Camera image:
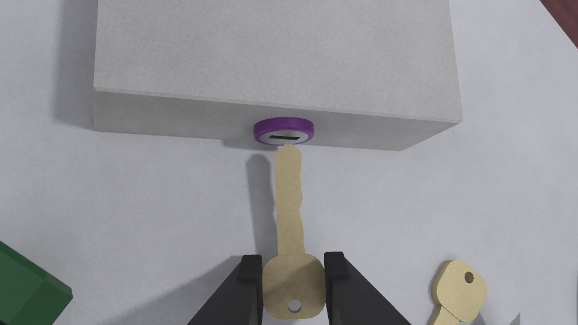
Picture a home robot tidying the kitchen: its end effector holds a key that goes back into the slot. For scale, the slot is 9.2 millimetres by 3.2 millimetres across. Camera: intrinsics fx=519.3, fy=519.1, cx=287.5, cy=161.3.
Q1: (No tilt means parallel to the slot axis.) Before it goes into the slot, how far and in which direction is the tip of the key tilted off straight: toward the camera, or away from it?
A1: 9° toward the camera
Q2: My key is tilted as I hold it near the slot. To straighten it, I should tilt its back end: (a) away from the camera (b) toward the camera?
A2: b
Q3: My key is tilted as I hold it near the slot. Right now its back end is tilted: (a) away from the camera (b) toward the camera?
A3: a
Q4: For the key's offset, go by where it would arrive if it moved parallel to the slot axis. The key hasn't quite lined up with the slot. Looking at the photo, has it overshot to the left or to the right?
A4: It has overshot to the right.
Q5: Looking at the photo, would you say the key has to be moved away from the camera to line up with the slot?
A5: No
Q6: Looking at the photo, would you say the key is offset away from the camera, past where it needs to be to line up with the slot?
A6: Yes
